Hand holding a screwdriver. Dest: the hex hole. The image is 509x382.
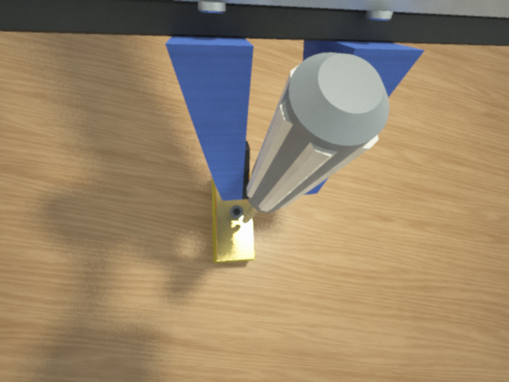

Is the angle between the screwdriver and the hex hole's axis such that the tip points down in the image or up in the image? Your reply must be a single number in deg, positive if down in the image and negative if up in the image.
-1
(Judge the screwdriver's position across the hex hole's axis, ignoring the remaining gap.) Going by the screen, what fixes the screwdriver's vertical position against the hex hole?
Bring it higher
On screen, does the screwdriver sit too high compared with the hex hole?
No
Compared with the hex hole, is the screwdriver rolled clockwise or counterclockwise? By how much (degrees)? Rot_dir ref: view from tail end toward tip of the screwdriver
Can't tell exactly from this view: probably between 22° clockwise and 13° counterclockwise. A closer look or another angle would help.
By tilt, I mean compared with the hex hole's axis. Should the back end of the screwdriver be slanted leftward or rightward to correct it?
It should be slanted rightward.
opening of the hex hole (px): (236, 211)
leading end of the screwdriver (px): (245, 220)
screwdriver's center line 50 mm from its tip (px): (255, 207)
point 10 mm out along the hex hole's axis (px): (238, 209)
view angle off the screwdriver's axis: 9°
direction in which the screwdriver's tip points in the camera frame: [-0.14, 0.25, 0.96]
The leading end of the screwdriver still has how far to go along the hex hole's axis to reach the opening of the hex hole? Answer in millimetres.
Hard to tell when looking along the axis: about 0 to 11 mm. A side view would help.
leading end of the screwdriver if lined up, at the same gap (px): (238, 209)
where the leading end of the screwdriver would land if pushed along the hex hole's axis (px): (243, 222)
